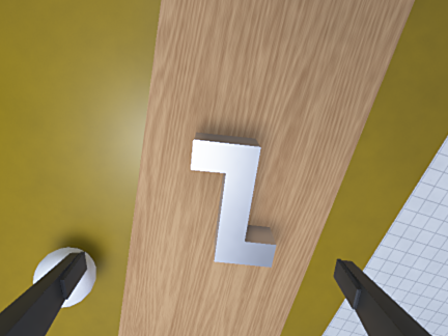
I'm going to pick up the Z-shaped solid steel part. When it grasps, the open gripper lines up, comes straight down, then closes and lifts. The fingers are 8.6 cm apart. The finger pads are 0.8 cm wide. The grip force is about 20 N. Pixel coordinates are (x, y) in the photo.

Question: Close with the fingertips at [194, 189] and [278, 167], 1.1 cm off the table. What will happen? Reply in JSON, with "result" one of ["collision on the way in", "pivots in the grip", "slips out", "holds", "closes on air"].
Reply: {"result": "pivots in the grip"}
